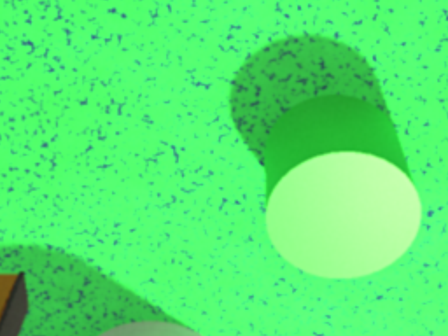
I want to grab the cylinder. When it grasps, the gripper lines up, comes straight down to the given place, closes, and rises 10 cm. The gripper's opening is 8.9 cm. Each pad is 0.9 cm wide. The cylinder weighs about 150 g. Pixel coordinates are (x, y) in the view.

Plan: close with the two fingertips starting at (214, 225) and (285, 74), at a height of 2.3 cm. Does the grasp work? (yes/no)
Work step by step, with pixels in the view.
Way in: clear.
Between the pads: nothing. They close 0.6 cm to the side of it.
Answer: no
